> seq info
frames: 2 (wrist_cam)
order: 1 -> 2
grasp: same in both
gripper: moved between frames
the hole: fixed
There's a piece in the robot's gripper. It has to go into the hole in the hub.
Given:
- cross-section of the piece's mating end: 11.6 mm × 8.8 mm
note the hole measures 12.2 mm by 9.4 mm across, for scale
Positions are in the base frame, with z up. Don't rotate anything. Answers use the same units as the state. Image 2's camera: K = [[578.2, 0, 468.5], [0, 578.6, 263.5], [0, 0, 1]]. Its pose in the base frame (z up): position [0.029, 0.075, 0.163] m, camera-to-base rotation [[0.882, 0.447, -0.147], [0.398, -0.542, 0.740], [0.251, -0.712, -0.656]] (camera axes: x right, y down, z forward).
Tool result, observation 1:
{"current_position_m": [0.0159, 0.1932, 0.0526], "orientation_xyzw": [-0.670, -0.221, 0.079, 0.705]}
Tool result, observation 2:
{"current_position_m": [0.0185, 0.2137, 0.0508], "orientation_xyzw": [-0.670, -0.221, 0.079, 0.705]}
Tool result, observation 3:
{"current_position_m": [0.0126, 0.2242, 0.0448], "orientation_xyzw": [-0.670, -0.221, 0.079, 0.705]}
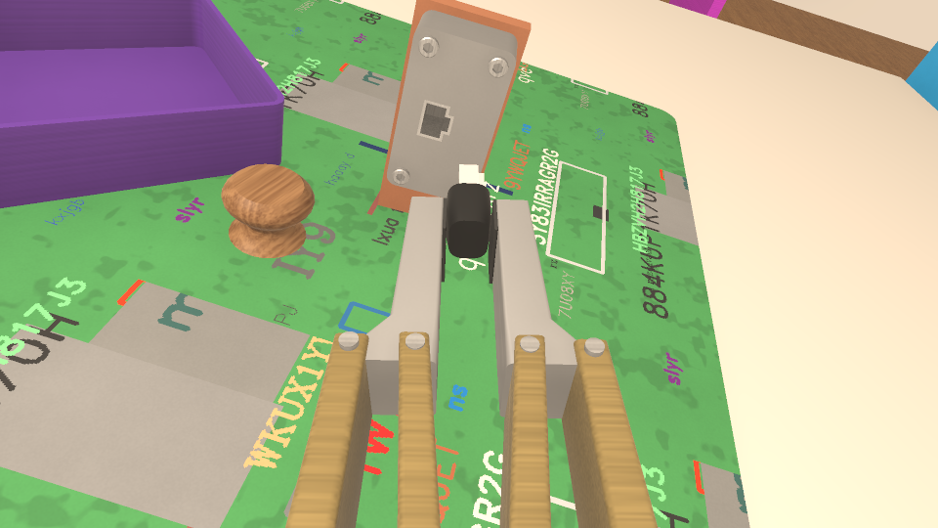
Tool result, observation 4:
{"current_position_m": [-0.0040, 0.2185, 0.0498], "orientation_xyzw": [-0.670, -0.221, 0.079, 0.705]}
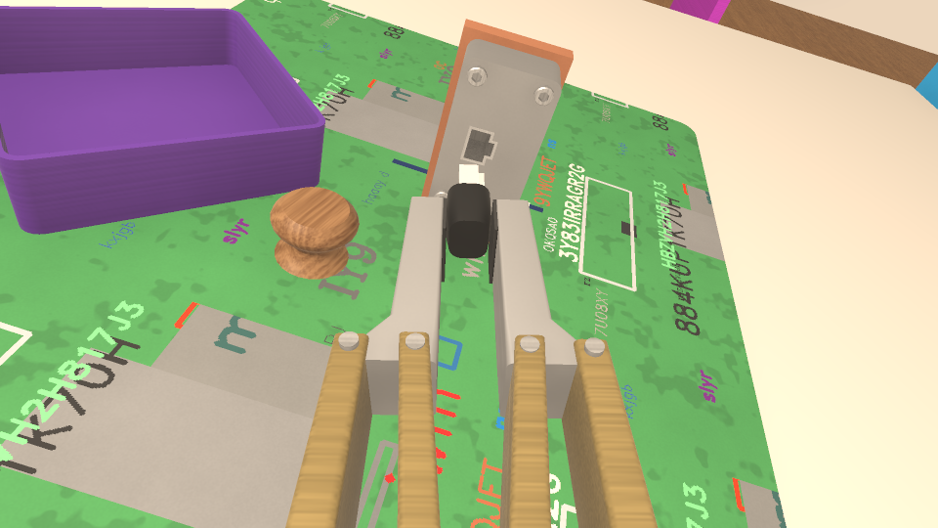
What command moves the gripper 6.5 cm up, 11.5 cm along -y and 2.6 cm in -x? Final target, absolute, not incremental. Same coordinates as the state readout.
[-0.0300, 0.1035, 0.1148]
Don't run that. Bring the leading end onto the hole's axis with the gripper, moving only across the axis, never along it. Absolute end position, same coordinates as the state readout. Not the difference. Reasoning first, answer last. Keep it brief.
Now at [-0.0040, 0.2185, 0.0498]
Move by [0.0007, 0.0002, 0.0056]
x: -0.0040 + 0.0007 = -0.0033
y: 0.2185 + 0.0002 = 0.2187
z: 0.0498 + 0.0056 = 0.0554
Answer: [-0.0033, 0.2187, 0.0554]
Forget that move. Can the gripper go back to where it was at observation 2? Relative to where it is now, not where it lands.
[0.0225, -0.0048, 0.0010]
